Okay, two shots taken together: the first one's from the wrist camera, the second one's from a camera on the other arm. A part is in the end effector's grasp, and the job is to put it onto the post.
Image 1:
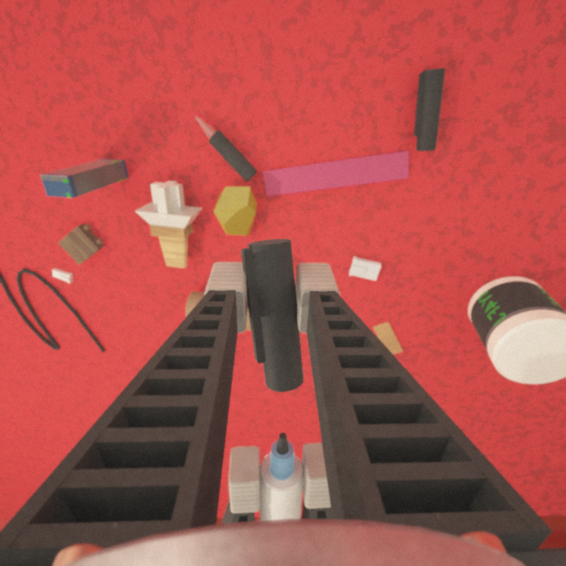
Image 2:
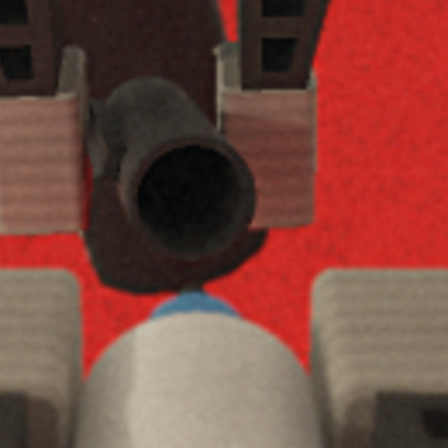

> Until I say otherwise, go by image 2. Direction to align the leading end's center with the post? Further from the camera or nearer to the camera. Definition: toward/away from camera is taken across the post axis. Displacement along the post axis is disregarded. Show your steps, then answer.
Image 2: leading end at (191,200), post at (193,299)
Image 1: leading end at (284,381), post at (282,435)
Let g be the gap along the axis, d the offset away from image 2's camera, and s the offset to the right in image 2
s ≈ 0.1 mm
In image 2 it looks 10.1 mm out along the axis: 0.46 g - 0.89 d = 10.1
In image 1 it looks 17.0 mm out along the axis: 0.64 g + 0.76 d + 0.05 s = 17.0
Solving: g = 24.8 mm, d = 1.5 mm
=> nearer
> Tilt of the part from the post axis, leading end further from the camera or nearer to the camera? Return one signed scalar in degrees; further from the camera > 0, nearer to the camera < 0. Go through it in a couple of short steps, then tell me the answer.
Leading end at (191,200)
30 mm back along its center line: (162,150)
If it were straight, that would be at (188,100)
The difference has a component of 47.1 px further from the camera
At about 7.82 px/mm, that's 47.1 / 7.82 = 6.0 mm
Its back end leans asin(6.0 / 30) = 12° that way, so its leading end points nearer to the camera
=> -12
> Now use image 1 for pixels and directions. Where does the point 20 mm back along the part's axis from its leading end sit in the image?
(278,327)
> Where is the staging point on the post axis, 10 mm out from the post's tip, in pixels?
(283,415)
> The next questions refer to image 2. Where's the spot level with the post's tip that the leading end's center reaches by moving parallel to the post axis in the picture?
(195,313)
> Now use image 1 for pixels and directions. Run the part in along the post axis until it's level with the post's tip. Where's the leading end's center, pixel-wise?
(282,432)
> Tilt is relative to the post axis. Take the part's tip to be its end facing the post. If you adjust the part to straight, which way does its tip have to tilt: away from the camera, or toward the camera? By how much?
Away from the camera, 11 degrees
